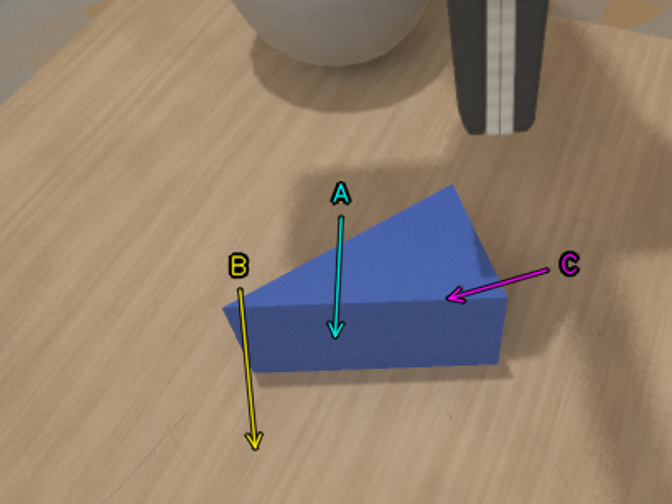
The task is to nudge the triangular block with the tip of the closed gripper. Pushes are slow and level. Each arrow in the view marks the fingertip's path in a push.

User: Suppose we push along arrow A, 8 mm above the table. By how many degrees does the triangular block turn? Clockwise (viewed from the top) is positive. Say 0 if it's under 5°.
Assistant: -31
